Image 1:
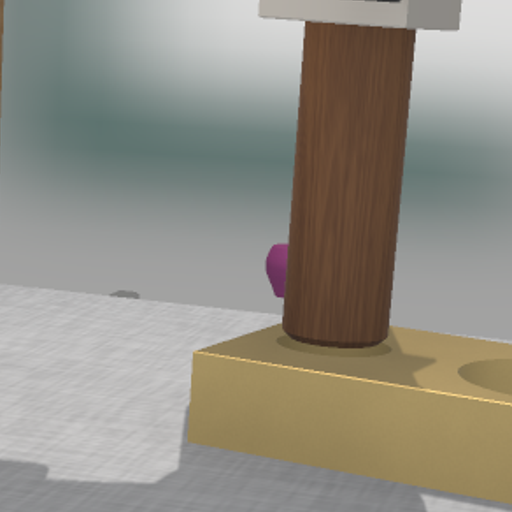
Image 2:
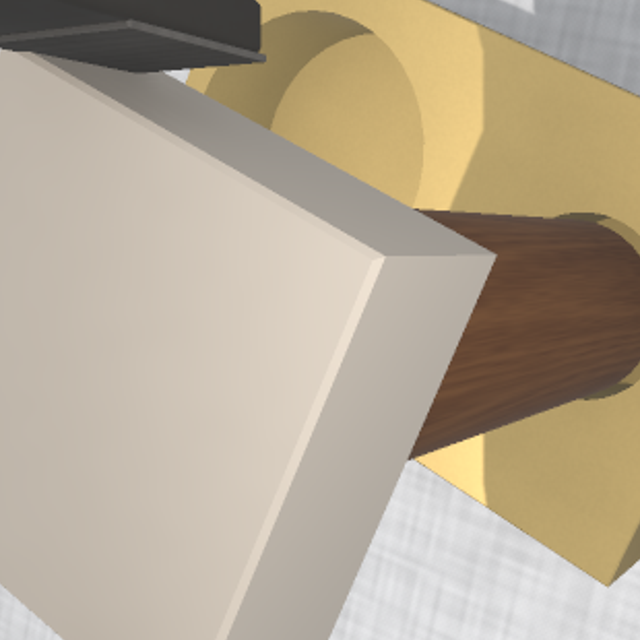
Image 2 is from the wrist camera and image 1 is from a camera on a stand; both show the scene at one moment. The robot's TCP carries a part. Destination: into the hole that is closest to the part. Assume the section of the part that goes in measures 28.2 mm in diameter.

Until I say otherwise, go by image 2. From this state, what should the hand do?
It's lined up and straight, so guide it straight in.
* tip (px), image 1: (334, 338)
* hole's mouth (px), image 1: (333, 344)
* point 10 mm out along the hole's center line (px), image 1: (336, 307)
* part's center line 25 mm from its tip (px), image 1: (342, 244)
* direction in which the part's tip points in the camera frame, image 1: [-0.07, 0.96, 0.26]
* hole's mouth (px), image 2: (581, 305)
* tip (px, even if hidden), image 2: (577, 306)
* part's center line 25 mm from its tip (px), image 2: (510, 315)
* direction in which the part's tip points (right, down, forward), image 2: [0.40, 0.00, 0.92]
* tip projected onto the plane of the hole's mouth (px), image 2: (581, 305)
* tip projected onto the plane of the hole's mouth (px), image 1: (333, 344)
